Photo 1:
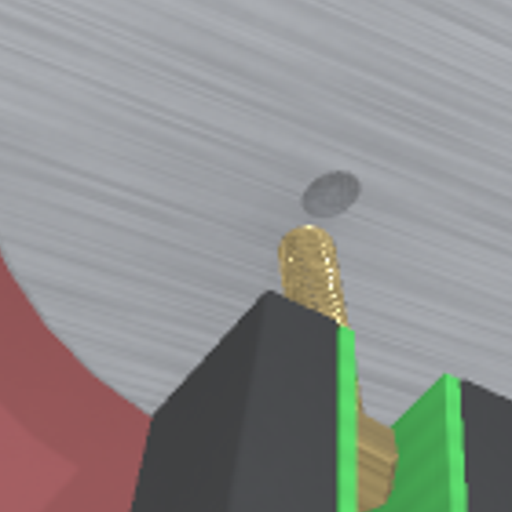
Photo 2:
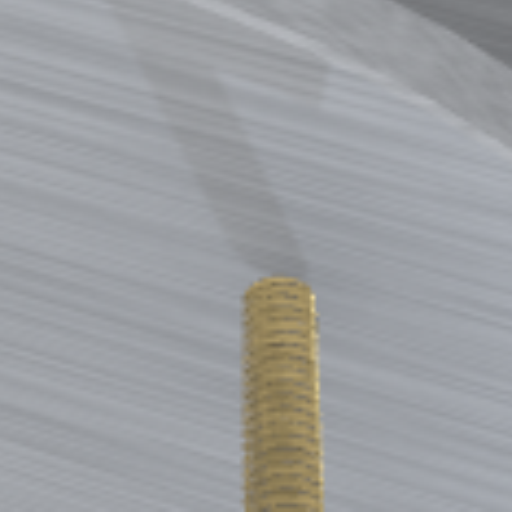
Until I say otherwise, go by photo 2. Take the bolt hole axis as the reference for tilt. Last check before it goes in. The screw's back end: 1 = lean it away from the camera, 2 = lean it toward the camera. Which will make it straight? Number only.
1
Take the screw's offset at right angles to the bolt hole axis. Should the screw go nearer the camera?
No
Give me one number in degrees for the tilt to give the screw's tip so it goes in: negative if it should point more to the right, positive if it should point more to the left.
-16°
